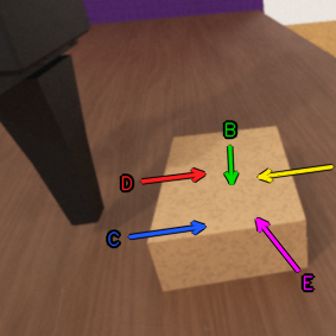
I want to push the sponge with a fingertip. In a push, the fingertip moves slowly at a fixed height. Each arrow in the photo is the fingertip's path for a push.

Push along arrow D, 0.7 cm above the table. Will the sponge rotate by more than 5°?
Yes.
